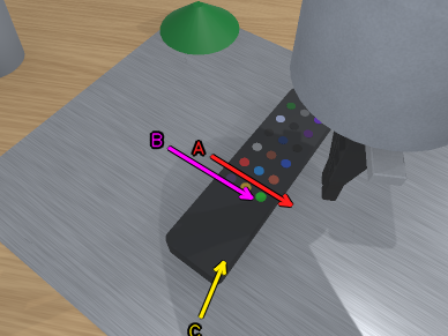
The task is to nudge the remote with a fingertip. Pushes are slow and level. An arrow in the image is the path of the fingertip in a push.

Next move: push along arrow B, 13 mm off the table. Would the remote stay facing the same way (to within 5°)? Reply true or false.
false
